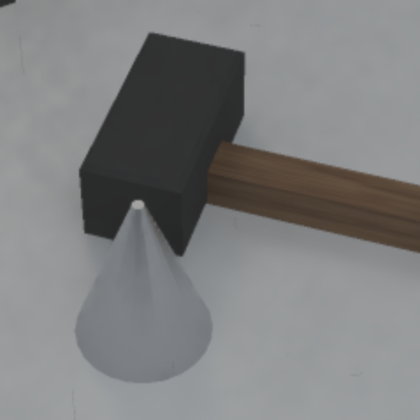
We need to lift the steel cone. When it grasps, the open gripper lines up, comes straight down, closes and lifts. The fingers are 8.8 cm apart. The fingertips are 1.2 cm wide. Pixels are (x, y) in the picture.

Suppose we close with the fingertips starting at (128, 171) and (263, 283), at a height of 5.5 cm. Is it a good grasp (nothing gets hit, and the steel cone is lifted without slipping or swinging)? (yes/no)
no
